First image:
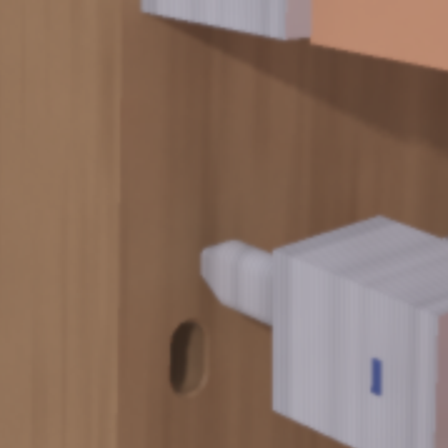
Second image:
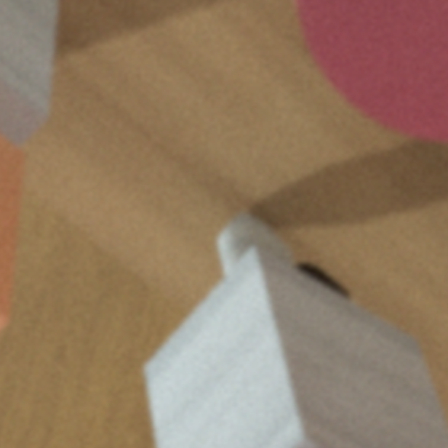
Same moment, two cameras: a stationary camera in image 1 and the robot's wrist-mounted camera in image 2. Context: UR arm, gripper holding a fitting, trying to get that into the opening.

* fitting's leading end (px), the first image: [207, 262]
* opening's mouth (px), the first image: [189, 358]
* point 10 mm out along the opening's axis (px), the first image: [259, 383]
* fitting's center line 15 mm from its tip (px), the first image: [320, 310]
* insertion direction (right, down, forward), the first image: [-0.54, -0.23, 0.81]
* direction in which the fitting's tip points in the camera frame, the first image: [-0.57, -0.31, 0.76]
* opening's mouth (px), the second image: [317, 296]
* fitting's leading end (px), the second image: [249, 225]
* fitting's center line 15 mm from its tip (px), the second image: [280, 346]
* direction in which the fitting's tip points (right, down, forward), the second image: [-0.15, -0.62, 0.77]
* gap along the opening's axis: 0.7 mm
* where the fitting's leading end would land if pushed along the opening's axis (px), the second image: [248, 220]
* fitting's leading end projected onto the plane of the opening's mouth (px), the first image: [202, 261]
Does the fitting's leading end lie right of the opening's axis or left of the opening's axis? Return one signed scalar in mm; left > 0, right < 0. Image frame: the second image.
4.6
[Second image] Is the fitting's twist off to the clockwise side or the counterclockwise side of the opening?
counterclockwise
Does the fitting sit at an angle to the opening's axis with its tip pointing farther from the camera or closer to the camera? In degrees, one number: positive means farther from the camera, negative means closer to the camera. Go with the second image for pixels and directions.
-3
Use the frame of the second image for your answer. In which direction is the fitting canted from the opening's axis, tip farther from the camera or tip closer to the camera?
closer
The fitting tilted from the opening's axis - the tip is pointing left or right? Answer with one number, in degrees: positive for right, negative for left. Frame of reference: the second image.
-5
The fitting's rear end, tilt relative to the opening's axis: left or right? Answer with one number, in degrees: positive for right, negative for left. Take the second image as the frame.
5
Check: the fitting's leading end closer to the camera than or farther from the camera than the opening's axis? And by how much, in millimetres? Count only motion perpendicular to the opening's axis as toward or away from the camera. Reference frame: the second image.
7.7 mm closer
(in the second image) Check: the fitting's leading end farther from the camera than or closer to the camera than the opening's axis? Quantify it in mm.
7.7 mm closer
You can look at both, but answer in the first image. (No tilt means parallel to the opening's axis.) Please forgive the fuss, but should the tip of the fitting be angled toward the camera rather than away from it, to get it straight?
No
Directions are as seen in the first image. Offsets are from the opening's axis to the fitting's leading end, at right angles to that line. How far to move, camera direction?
2.2 mm away from the camera.
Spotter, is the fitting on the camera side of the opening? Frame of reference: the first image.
Yes
